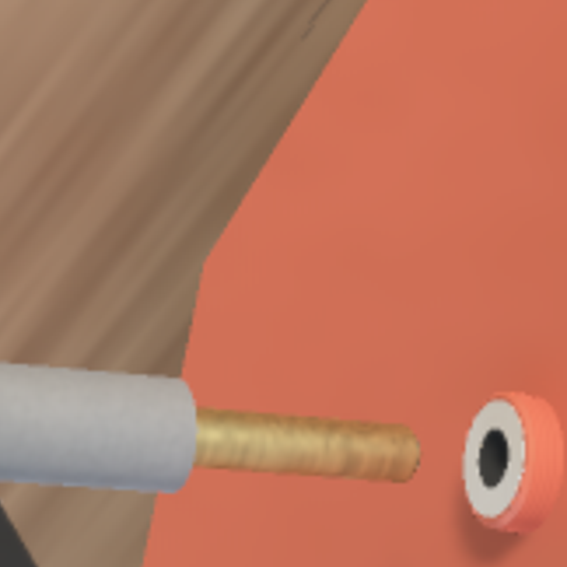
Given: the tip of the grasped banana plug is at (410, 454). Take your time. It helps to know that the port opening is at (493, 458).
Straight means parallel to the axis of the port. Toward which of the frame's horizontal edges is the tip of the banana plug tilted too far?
Toward the top edge
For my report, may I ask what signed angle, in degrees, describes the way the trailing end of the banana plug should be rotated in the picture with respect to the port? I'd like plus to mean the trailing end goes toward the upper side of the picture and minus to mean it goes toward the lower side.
+5°
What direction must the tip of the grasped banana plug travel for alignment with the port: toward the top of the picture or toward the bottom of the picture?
Up
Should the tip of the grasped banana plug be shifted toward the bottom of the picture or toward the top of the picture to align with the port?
Up
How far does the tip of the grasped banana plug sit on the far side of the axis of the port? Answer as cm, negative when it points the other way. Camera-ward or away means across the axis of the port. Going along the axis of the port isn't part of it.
0.0
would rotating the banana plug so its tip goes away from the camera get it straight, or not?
no
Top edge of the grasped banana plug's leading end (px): (411, 434)
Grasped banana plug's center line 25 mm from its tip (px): (77, 427)
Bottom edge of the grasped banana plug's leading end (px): (409, 474)
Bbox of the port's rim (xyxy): [478, 428, 509, 488]
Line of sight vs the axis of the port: 61°
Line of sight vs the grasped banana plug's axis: 60°
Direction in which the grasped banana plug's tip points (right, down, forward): [0.95, 0.14, 0.27]
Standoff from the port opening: 0.6 cm
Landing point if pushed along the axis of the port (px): (492, 469)
